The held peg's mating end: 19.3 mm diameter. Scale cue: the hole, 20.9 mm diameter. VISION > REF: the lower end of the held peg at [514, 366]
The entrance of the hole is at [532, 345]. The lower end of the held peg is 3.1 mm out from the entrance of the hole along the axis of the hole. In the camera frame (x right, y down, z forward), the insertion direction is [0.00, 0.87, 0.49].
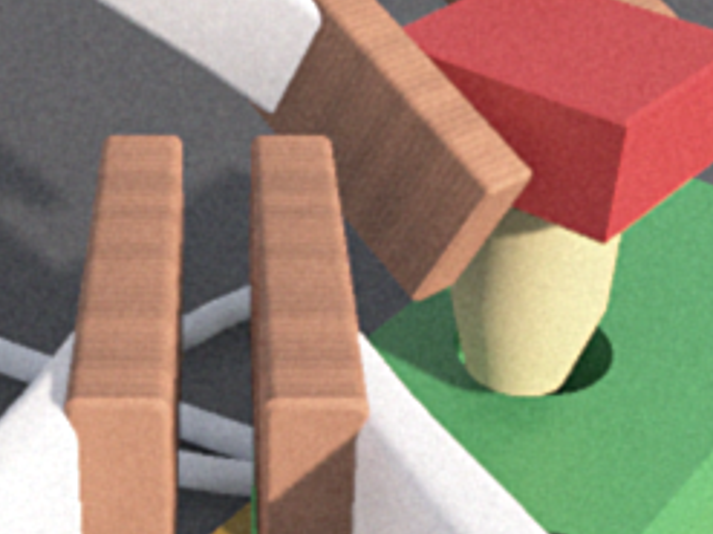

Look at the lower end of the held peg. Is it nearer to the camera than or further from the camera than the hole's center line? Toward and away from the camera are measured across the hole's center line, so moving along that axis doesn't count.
Nearer
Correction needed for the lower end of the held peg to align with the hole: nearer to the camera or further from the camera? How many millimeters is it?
Further, 9 mm
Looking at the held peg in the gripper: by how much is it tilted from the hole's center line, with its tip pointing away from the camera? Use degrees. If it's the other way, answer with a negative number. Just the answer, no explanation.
-4
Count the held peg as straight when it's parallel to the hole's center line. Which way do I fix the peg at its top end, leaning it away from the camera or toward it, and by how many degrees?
Toward the camera, 4°
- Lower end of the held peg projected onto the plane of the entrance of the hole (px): [512, 385]
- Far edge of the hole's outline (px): [537, 299]
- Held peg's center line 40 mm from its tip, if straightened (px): [545, 88]
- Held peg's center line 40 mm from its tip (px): [562, 81]
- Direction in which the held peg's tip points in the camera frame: [-0.05, 0.89, 0.45]
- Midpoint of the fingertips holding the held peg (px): [585, 187]
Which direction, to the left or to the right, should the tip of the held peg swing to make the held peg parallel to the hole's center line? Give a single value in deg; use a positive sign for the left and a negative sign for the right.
-2
